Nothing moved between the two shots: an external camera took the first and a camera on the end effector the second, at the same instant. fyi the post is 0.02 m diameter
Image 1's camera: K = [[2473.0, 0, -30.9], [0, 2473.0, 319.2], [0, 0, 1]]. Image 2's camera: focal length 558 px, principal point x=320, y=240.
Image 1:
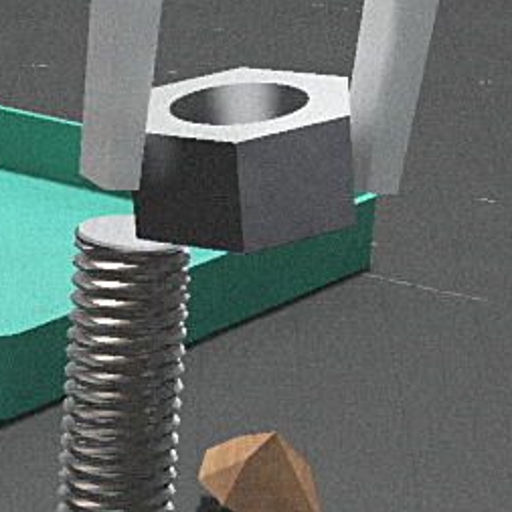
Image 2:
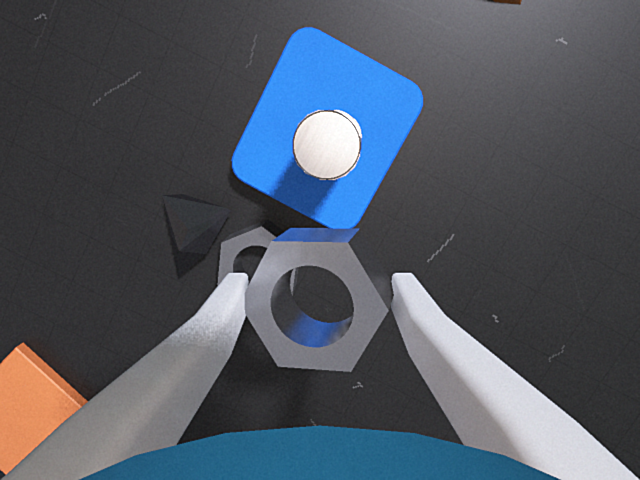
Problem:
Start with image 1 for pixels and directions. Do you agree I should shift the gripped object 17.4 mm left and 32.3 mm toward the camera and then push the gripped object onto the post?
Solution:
Not yet. That move goes the wrong way. Swing the gripped object's rear end 8.5 degrees right and 4.2 degrees away from the camera, pivoting on its leading end. Shift the gripped object 17.4 mm left and 32.3 mm away from the camera. Then push it straight on.
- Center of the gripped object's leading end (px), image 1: x=246, y=212
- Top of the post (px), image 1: x=133, y=230
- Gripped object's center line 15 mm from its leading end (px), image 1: x=239, y=116
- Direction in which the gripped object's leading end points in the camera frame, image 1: [0.11, 0.92, 0.37]
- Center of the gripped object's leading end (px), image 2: x=327, y=286
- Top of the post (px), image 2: x=326, y=145
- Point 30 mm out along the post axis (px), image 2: x=318, y=152
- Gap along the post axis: 13.4 mm
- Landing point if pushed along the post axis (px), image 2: x=329, y=272
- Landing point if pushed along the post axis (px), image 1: x=239, y=297
